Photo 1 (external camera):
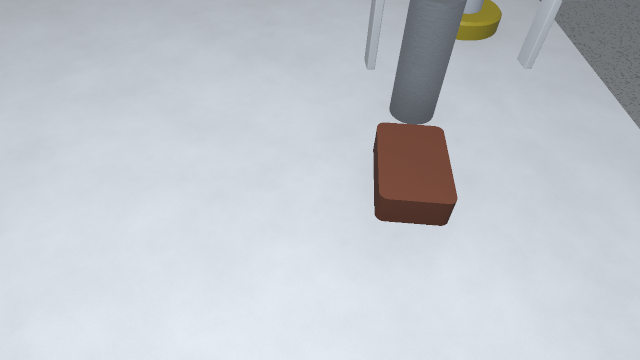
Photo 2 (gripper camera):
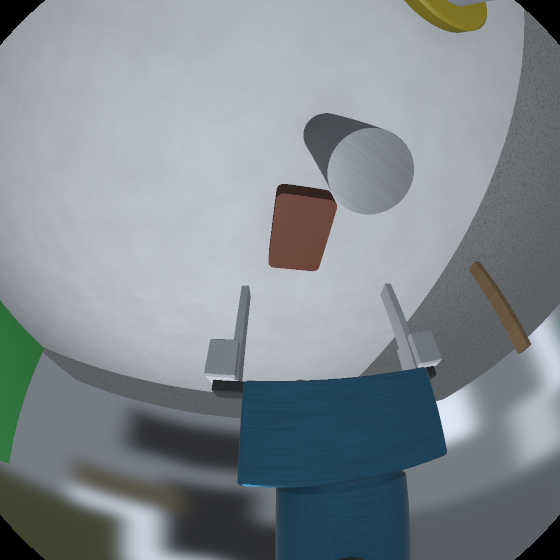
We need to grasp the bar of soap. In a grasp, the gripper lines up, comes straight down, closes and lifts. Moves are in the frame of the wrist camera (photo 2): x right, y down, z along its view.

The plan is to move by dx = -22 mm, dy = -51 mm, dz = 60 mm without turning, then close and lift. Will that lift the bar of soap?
Yes

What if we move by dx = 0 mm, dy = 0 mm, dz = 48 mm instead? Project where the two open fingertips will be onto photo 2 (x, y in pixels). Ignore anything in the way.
[257, 288] and [359, 287]

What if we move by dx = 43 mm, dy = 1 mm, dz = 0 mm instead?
[316, 292] and [430, 289]

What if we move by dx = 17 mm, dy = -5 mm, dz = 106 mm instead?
[277, 282] and [355, 281]

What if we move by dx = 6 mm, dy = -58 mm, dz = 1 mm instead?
[259, 203] and [385, 207]
